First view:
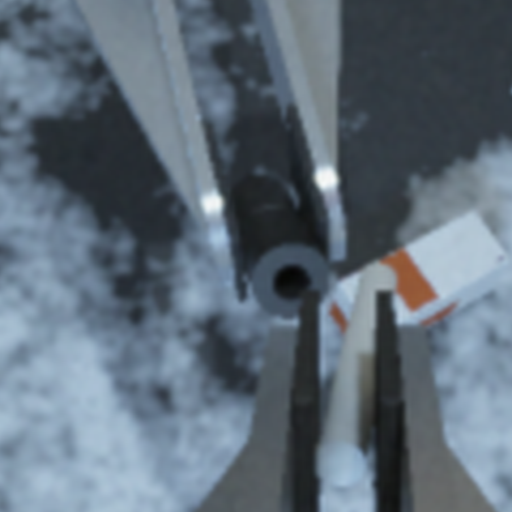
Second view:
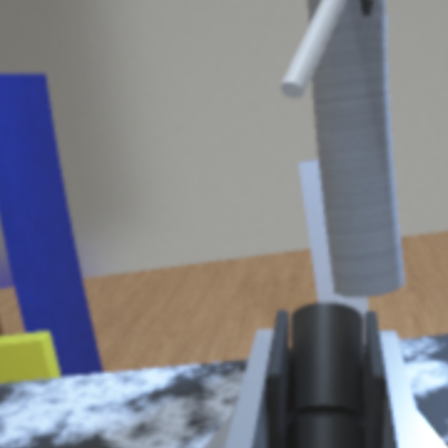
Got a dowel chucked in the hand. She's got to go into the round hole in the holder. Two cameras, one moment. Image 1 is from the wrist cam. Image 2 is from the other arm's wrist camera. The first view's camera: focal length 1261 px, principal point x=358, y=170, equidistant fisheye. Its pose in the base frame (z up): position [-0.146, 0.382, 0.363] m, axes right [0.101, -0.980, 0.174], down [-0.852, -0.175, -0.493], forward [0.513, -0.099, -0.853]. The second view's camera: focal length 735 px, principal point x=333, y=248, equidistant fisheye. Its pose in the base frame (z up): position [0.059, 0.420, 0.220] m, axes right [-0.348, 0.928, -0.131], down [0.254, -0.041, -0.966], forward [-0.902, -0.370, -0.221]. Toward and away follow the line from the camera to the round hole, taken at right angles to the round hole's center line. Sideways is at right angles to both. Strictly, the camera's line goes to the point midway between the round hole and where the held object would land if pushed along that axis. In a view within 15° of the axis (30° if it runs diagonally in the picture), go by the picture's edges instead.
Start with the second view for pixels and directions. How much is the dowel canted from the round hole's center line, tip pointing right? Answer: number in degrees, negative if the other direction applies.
-17
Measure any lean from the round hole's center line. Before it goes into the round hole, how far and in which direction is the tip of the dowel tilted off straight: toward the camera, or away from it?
4° away from the camera
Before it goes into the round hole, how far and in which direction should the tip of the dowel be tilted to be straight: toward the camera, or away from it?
4° toward the camera
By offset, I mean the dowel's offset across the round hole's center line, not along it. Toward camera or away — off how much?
15.2 mm toward the camera.
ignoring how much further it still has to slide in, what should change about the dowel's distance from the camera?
make it farther
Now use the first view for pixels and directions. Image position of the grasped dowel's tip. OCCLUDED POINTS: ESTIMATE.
x=377, y=280
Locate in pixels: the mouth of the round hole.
x=291, y=282
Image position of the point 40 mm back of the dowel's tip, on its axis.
x=347, y=427
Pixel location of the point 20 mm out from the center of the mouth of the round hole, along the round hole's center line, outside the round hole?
x=312, y=331
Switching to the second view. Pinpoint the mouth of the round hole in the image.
x=326, y=319
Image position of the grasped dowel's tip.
x=292, y=90
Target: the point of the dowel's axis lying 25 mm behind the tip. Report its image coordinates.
x=329, y=10
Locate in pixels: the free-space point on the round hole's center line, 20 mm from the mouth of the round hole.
x=327, y=227
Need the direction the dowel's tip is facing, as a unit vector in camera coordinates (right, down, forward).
[-0.29, 0.83, -0.47]
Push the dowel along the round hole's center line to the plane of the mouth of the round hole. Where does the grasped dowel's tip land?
x=282, y=275
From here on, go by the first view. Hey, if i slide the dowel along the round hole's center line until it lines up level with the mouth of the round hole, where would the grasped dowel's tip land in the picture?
x=319, y=184
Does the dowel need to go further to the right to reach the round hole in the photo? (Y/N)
N
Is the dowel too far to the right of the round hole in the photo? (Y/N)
Y
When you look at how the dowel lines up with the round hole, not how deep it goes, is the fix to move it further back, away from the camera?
Yes
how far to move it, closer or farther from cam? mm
farther, 12.9 mm
